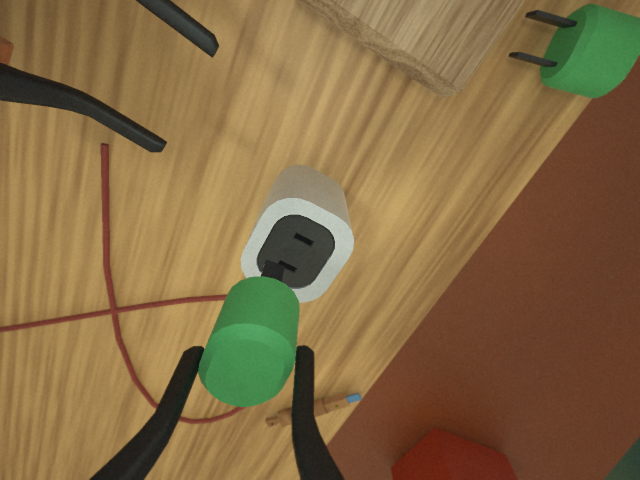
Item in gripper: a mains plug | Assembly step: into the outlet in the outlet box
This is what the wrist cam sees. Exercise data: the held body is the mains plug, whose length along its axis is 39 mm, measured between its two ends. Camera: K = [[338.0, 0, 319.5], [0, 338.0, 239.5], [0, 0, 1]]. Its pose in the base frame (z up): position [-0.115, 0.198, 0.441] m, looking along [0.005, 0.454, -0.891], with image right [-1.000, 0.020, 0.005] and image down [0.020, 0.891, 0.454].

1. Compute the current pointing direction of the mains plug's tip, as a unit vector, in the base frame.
[-0.01, 0.00, -1.00]
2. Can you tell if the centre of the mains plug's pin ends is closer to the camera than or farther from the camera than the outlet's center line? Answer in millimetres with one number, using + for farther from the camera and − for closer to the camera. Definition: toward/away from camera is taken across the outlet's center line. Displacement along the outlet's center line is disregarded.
+4
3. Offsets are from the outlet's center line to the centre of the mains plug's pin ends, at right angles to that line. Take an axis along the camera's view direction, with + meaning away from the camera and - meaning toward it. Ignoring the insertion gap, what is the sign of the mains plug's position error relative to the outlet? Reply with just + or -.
+
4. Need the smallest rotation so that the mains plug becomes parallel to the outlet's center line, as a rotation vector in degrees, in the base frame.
[0, -1, 0]
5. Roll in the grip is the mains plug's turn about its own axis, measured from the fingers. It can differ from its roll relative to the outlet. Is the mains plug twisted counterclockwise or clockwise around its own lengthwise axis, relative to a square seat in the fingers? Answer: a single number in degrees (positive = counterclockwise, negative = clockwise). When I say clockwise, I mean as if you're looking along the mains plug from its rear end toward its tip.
-23
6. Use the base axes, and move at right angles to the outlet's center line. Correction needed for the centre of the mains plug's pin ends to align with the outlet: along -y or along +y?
-y
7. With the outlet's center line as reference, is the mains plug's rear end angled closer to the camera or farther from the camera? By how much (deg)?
0 degrees
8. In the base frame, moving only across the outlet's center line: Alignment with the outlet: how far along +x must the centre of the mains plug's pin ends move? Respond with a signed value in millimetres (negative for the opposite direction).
-8
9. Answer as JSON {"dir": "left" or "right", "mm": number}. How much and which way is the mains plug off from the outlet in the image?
{"dir": "left", "mm": 8}
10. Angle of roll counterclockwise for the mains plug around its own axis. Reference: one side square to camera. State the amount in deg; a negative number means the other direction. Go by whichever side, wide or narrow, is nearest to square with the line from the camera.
-7
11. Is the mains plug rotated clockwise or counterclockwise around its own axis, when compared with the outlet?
Counterclockwise
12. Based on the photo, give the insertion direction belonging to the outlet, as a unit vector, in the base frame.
[0.00, 0.00, -1.00]
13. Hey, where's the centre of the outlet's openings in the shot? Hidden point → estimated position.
[295, 253]
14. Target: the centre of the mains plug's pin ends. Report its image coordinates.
[268, 279]
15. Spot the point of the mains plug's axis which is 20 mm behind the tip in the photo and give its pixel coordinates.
[257, 320]
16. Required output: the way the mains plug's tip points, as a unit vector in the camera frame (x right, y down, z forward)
[0.00, -0.46, 0.89]
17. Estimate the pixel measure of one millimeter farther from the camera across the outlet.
2.4
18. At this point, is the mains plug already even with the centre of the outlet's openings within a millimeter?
No
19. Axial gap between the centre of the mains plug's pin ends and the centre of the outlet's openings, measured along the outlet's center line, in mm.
14 mm
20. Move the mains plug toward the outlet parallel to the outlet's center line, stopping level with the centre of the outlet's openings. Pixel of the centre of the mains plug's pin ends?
[273, 258]
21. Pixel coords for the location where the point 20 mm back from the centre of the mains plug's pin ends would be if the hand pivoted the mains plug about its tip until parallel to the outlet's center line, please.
[258, 319]
